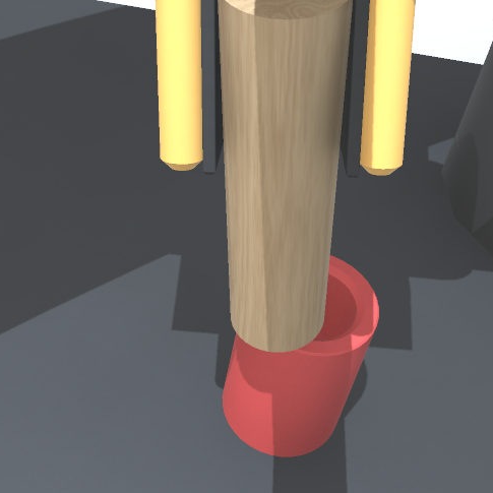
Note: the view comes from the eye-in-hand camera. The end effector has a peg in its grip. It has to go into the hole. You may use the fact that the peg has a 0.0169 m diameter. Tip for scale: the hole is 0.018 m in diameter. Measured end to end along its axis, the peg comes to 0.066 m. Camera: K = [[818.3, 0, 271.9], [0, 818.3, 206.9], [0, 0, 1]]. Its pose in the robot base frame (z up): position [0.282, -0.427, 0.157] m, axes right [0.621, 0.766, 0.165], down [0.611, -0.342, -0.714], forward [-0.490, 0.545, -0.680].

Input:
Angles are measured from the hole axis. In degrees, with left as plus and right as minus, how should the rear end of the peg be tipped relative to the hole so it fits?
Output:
-8°
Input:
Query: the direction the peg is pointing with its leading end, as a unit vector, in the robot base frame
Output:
[0.08, 0.13, -0.99]
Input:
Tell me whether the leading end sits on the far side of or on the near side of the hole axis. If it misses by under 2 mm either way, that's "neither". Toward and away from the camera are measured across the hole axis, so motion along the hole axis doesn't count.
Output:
Near side
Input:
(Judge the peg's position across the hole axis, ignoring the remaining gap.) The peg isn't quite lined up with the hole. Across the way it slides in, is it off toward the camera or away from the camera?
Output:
toward
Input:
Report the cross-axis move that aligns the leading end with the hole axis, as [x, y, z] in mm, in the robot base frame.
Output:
[-2.5, 12.7, 0.0]
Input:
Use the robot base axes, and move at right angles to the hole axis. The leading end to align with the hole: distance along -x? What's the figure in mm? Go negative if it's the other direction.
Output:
2.5
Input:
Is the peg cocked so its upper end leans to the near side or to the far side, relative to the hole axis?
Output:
Near side
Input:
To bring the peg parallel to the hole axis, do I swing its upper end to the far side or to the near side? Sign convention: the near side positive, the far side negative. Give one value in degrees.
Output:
-3
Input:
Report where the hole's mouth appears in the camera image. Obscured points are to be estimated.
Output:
(313, 298)
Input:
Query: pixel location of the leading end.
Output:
(277, 313)
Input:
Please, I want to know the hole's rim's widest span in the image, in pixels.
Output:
92 px
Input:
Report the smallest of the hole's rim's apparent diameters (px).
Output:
69 px
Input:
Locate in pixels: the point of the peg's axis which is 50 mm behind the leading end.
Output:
(283, 87)
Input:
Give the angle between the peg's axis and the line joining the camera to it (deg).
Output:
38°
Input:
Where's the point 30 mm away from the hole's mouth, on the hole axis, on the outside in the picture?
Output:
(348, 186)
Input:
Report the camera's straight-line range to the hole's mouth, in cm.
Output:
16.1 cm
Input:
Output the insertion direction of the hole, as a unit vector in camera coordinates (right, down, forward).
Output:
[-0.17, 0.71, 0.68]
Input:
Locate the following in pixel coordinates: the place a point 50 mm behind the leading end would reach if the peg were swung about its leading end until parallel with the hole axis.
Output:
(338, 87)
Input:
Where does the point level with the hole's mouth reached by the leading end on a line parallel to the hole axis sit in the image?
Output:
(271, 335)
